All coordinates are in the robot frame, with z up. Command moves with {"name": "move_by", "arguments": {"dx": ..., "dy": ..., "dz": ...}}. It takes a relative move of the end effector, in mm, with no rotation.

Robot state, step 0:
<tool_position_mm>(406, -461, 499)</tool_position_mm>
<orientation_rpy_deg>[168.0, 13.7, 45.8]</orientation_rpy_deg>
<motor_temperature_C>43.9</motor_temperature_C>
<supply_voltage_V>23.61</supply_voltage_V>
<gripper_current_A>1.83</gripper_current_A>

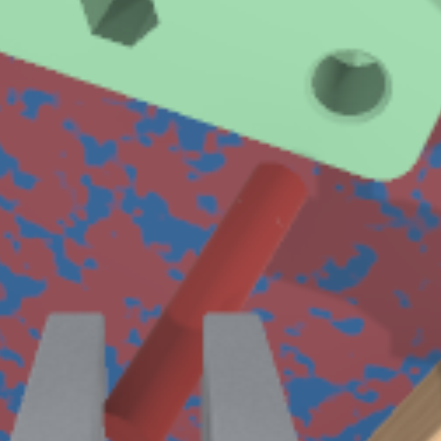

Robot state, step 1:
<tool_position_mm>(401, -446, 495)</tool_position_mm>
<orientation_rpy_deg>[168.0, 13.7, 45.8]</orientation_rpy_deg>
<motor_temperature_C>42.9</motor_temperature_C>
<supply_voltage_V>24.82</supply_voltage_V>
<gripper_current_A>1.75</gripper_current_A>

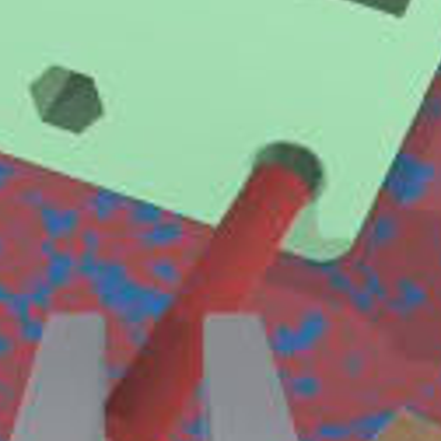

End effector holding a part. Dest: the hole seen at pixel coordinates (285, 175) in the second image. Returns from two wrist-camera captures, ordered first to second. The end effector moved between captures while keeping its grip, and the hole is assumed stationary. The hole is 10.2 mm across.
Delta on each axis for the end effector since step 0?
(-5, 15, -4)
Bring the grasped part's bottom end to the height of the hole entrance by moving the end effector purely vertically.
{"name": "move_by", "arguments": {"dx": 0, "dy": 0, "dz": -2}}
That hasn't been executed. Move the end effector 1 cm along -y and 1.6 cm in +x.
{"name": "move_by", "arguments": {"dx": 16, "dy": -10, "dz": 0}}
